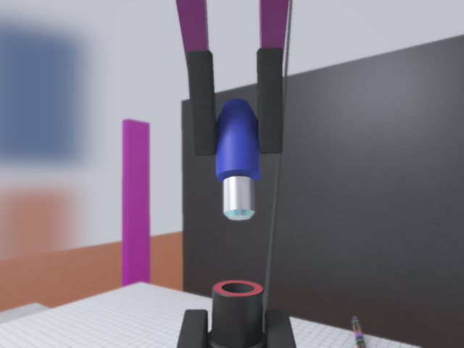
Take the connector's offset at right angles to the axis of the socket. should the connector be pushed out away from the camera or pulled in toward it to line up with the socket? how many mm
pulled in toward the camera, 1.7 mm
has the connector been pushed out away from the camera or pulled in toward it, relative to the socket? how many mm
pushed out away from the camera, 1.7 mm
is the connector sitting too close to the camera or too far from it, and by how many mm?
too far from the camera, 1.7 mm
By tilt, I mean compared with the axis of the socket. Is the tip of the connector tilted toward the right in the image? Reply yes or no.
yes
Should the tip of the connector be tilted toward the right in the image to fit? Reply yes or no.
no
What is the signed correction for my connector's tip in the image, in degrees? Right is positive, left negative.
-3°
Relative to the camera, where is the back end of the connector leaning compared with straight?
Away from the camera
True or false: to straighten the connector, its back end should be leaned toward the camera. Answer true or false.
true
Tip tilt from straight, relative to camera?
18° toward the camera.
